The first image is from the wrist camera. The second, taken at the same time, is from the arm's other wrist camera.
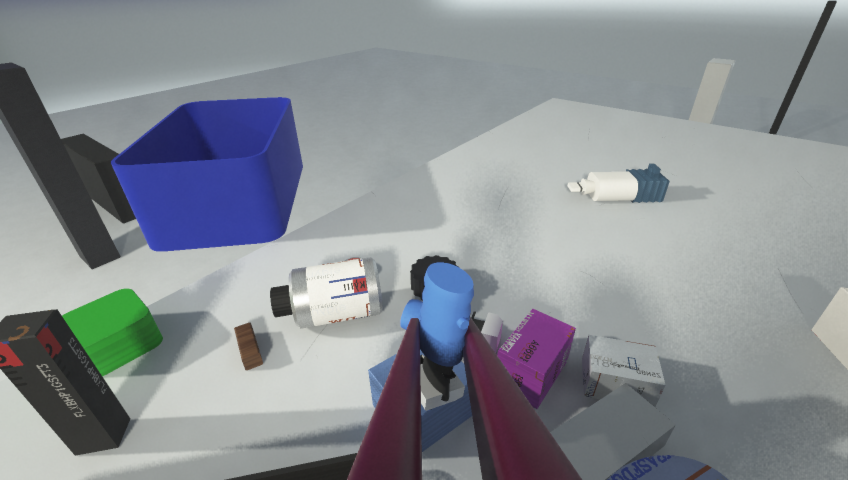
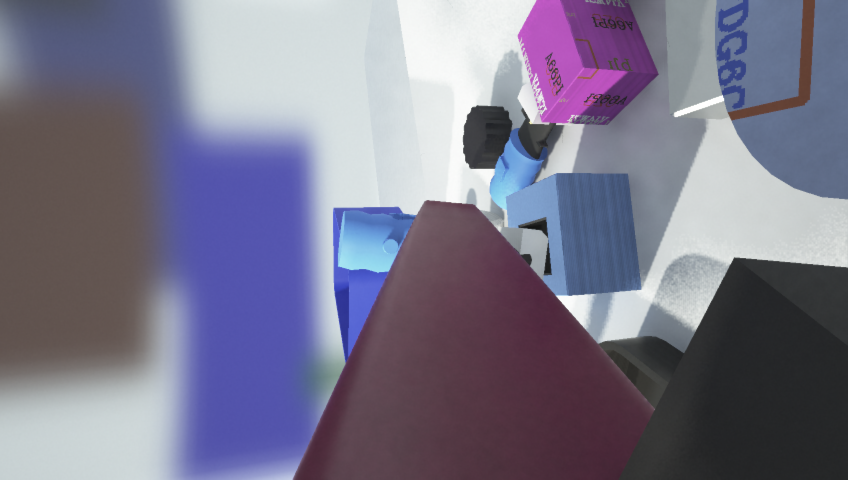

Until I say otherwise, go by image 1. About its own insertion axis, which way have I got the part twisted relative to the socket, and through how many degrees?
Clockwise, through 10 degrees.

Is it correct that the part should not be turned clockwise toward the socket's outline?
Yes

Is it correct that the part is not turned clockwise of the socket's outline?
No

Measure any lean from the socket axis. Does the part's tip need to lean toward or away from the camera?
It needs to lean away from the camera.

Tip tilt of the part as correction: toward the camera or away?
As correction, the tip should be tilted 6° away from the camera.

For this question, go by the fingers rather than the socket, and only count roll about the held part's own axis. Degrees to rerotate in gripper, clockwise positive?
+26°

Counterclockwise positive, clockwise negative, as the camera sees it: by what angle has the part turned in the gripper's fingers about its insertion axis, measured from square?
26°

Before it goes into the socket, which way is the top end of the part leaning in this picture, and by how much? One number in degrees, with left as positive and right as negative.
-6°

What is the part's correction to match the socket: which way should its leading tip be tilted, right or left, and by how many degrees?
Right, 6 degrees

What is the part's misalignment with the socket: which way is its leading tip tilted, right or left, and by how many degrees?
Left, 6 degrees

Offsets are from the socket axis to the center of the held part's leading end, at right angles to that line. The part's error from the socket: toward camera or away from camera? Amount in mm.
Toward camera, 17.3 mm.

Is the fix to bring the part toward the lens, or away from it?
Away from the lens, 17.3 mm.

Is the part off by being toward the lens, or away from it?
Toward the lens, 17.3 mm.

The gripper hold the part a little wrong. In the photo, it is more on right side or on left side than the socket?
Right side
